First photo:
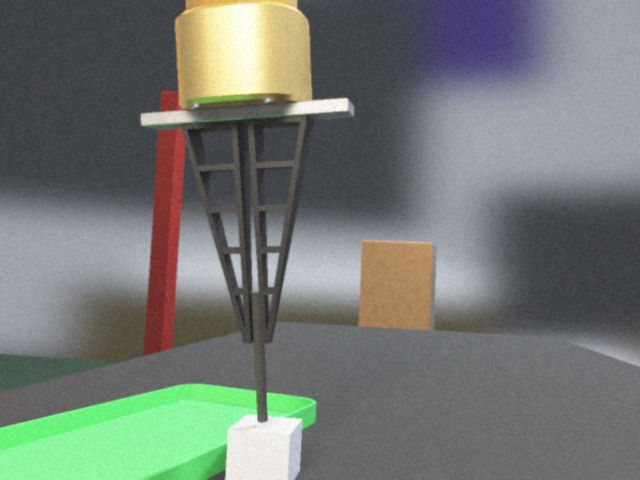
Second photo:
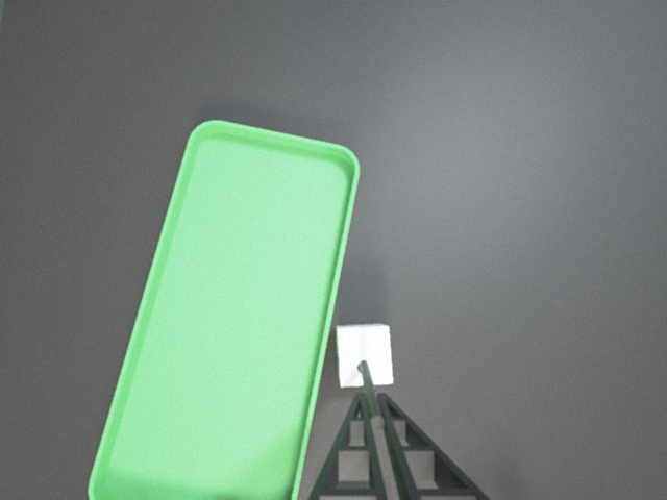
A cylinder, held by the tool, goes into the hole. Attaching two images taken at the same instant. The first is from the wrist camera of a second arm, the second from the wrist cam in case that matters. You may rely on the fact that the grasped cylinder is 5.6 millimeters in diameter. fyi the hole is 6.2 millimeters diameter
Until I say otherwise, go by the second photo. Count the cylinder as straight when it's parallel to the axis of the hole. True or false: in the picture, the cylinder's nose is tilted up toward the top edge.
True

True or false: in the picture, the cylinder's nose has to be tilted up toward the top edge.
False

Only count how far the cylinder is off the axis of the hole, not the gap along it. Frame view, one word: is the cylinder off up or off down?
up

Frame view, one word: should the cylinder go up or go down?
down

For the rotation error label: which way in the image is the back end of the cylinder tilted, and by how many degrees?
Left, 3°

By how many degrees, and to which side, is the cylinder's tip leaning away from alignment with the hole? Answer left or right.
3 degrees, right

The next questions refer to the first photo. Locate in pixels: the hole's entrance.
[259, 426]

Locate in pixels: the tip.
[262, 420]

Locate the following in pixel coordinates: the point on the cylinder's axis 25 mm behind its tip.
[260, 372]

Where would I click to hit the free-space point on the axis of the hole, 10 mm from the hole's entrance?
[260, 406]

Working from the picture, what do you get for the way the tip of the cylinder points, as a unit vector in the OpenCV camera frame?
[0.04, 1.00, 0.07]

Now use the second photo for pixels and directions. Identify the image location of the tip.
[363, 364]

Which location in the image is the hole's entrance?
[362, 367]

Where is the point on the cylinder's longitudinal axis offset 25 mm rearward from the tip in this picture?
[367, 381]

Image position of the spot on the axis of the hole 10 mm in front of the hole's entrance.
[364, 371]

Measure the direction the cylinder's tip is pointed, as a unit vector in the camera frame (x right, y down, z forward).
[0.00, 0.00, 1.00]

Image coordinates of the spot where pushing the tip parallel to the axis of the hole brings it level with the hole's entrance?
[363, 363]

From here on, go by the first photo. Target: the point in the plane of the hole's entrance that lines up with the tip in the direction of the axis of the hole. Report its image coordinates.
[262, 425]
